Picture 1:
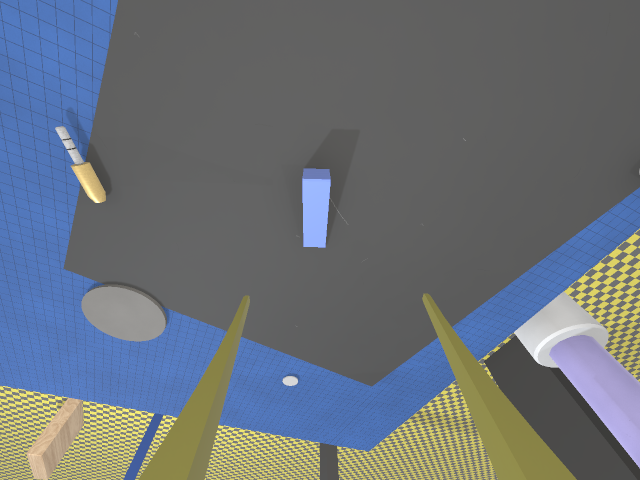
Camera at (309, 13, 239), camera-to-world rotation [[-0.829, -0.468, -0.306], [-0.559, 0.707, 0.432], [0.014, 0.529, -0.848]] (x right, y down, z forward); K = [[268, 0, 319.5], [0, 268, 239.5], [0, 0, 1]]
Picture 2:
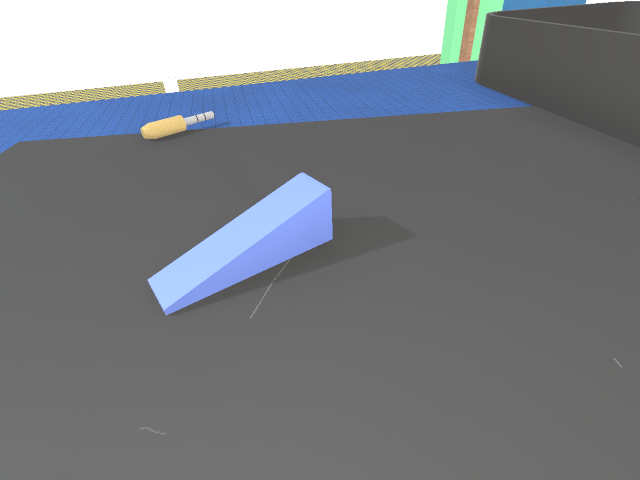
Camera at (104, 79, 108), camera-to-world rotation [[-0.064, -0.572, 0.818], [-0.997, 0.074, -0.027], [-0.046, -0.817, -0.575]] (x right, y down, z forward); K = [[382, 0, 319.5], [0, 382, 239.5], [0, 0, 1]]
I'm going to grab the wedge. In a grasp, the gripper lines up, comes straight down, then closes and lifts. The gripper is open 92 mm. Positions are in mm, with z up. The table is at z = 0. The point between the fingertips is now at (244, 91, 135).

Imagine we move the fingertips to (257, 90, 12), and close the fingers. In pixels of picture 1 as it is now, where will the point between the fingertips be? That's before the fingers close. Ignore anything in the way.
(317, 194)

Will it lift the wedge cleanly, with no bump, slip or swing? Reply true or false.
true

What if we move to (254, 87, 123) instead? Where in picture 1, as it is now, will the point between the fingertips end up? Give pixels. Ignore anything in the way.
(325, 270)

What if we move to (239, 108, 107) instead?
(325, 286)

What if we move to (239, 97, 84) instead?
(332, 254)

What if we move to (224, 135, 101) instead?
(319, 312)

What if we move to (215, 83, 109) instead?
(378, 279)

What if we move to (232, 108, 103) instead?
(333, 286)

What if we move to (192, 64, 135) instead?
(442, 305)
